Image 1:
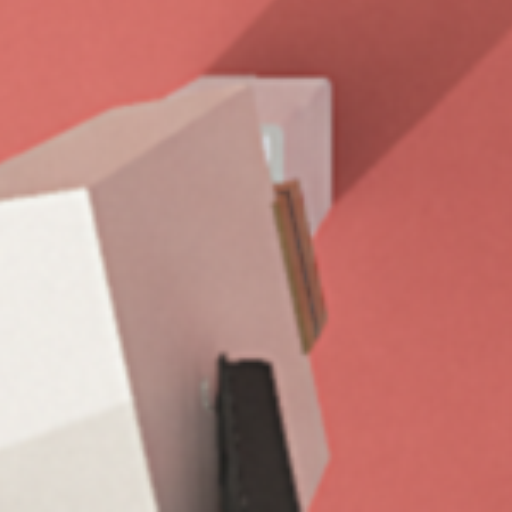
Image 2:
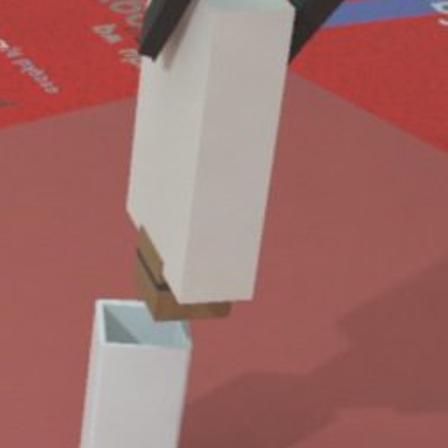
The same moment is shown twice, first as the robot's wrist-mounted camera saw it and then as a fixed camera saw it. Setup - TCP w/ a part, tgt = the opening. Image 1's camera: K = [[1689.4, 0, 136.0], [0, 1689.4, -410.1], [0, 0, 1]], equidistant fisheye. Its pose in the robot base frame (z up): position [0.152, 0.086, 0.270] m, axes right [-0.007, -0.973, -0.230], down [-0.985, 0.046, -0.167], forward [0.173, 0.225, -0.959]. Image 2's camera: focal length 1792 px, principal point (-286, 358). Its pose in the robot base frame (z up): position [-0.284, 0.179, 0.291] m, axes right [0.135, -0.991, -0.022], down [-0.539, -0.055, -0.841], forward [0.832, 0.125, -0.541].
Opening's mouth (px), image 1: (199, 205)
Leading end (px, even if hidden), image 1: (243, 260)
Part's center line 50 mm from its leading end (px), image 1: (148, 369)
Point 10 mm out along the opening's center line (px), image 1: (183, 220)
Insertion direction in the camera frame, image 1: [0.23, 0.17, 0.96]
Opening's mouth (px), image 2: (143, 324)
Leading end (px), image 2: (180, 301)
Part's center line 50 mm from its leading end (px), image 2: (203, 114)
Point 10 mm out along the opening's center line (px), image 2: (147, 289)
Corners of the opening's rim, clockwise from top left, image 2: (103, 303), (178, 306), (184, 346), (106, 342)
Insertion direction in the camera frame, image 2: [0.02, 0.84, 0.54]
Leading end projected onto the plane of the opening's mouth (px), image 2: (175, 336)
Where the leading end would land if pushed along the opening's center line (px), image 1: (256, 243)

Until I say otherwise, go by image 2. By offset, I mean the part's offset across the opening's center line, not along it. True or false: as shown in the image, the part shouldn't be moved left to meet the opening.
False

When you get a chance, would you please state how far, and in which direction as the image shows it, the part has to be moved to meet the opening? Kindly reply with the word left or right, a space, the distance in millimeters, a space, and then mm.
left 8 mm

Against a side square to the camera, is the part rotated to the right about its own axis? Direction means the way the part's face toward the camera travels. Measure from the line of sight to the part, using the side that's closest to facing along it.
Yes

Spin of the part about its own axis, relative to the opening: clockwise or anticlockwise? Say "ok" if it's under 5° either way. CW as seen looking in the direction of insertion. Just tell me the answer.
Anticlockwise

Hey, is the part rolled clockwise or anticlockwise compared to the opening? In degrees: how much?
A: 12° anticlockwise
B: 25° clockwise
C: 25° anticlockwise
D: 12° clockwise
A

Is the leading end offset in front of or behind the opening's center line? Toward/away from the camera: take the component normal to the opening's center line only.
In front

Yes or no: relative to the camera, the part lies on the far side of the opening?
No

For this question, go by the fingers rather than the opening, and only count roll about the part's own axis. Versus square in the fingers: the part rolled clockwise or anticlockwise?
Anticlockwise

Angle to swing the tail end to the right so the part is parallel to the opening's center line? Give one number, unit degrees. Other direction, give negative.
1
